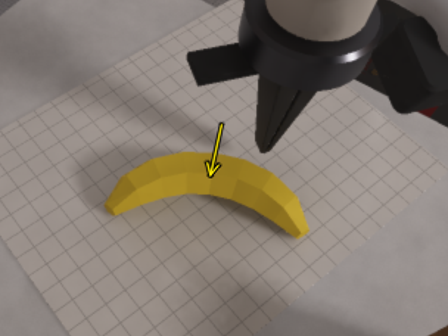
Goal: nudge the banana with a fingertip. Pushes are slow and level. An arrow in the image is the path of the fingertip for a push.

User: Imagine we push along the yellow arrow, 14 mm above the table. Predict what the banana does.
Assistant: It slides along with almost no turn.
